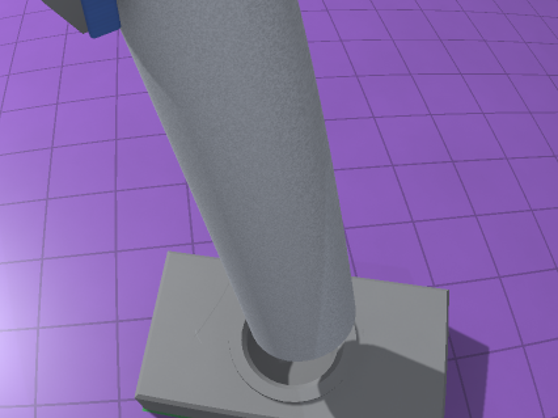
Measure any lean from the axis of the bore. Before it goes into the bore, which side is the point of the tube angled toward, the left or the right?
It's angled toward the right.
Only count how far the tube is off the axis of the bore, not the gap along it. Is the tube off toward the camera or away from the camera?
toward the camera
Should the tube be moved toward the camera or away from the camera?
away from the camera
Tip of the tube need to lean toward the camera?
No
